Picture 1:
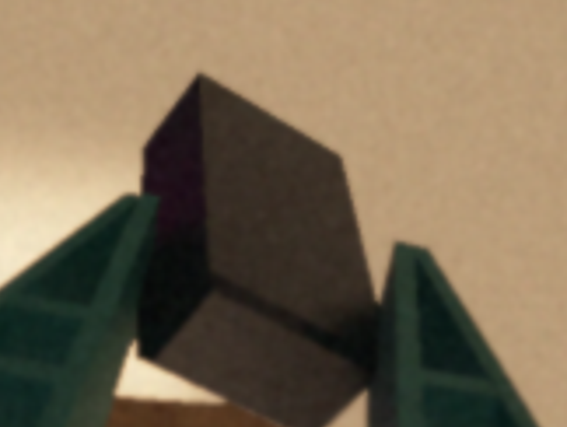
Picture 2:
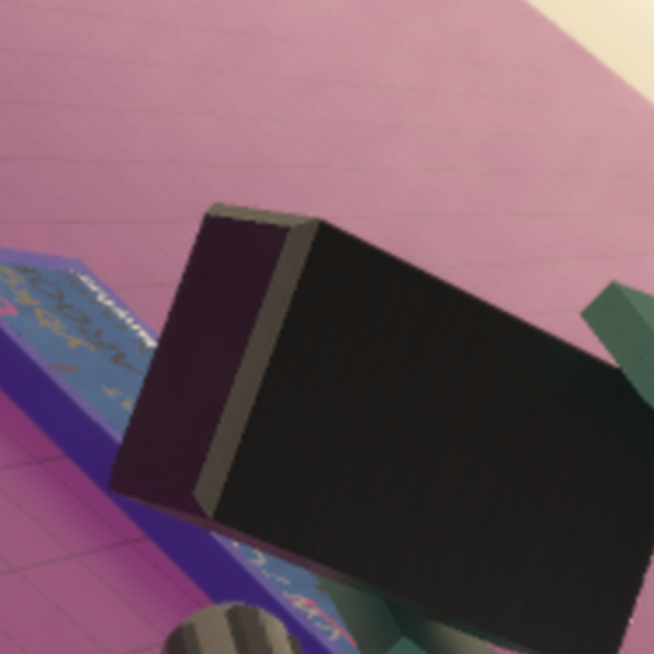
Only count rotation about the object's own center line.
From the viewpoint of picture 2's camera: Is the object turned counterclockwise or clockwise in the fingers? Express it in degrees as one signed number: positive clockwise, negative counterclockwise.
-28
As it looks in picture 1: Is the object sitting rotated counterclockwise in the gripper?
no
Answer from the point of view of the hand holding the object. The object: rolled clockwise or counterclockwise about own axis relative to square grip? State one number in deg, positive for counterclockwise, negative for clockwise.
-28
